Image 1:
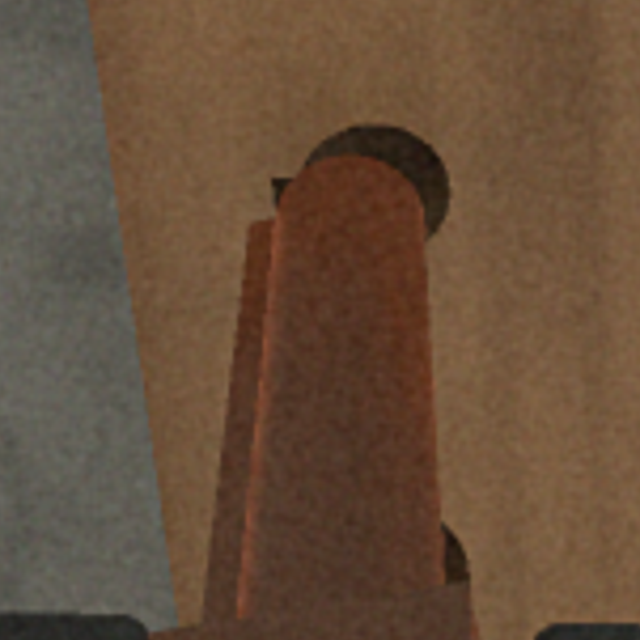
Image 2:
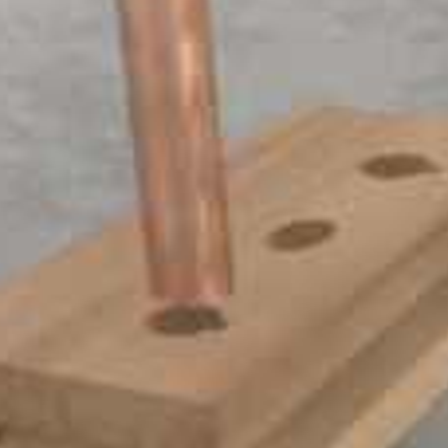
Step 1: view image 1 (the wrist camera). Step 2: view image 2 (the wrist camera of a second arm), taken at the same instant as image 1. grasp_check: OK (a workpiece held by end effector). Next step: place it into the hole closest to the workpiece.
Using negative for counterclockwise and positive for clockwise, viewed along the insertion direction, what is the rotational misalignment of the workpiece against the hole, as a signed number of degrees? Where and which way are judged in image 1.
-7°
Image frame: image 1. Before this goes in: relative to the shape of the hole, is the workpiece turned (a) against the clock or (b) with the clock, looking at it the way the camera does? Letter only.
a
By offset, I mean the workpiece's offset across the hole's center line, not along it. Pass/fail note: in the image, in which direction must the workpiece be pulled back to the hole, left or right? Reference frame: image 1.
Right
